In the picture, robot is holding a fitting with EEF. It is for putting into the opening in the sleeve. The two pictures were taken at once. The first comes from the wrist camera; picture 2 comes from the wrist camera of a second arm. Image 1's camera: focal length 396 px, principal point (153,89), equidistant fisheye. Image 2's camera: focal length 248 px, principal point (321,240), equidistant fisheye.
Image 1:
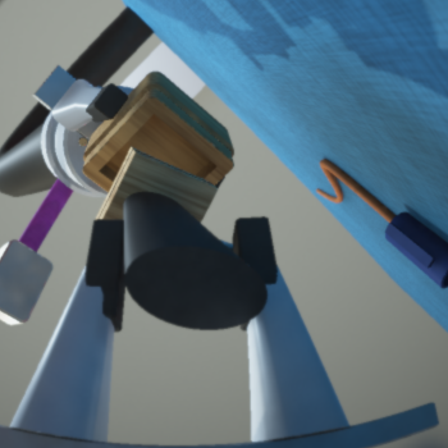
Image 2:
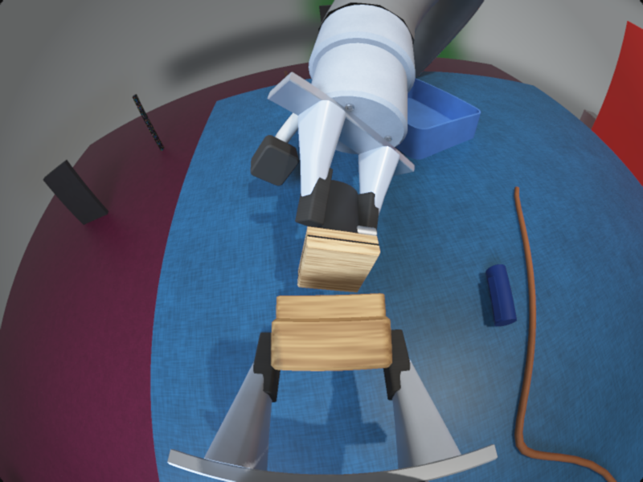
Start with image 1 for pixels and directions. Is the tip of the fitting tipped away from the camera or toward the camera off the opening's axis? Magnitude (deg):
Away, 16 degrees
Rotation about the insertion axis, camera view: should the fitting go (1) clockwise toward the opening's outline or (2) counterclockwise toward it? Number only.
1
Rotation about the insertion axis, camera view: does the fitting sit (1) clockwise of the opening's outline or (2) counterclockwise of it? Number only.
2
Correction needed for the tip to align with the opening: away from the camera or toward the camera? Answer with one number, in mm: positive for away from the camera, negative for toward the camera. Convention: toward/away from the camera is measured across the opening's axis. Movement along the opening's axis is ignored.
-6.2
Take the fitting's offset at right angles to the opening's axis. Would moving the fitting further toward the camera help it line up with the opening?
Yes
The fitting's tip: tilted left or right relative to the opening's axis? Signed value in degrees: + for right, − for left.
-12
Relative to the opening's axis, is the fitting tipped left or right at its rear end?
Right
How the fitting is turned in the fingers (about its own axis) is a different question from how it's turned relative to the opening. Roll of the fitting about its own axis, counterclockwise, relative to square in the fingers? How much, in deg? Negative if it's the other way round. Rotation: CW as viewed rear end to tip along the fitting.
-28
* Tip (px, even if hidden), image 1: (151,202)
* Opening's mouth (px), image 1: (157,169)
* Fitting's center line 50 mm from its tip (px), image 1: (191,274)
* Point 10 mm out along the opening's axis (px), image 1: (156,184)
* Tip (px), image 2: (336,272)
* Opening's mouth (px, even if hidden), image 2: (330,303)
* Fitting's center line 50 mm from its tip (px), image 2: (331,201)
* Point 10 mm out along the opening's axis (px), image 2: (330,281)
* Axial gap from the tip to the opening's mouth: 12.3 mm
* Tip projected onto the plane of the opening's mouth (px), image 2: (336,301)
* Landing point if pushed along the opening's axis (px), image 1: (152,183)
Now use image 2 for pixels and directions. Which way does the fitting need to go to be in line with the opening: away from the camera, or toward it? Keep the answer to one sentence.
It needs to go away from the camera.
